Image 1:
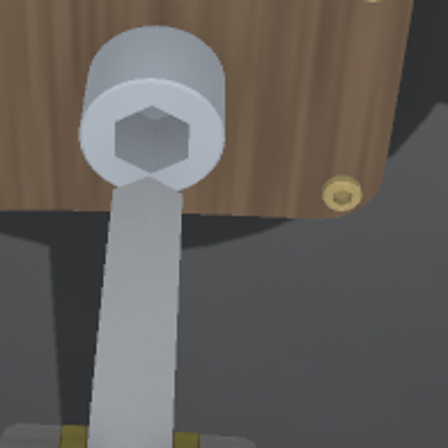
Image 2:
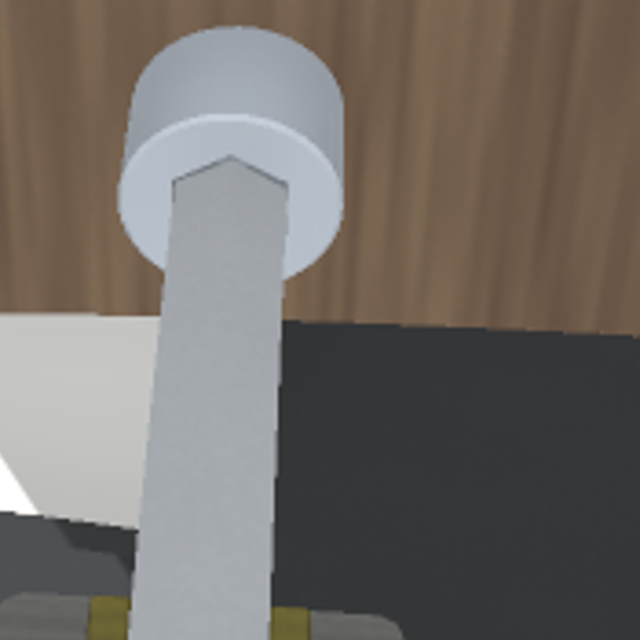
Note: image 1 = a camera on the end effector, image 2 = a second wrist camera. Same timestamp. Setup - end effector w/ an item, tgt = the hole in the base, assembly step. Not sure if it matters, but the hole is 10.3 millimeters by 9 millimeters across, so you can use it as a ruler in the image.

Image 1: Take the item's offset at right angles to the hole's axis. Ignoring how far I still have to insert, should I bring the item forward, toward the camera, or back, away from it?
I should bring it forward.

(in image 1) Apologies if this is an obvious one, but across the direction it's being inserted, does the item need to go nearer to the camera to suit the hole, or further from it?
nearer

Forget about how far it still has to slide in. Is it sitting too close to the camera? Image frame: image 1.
No
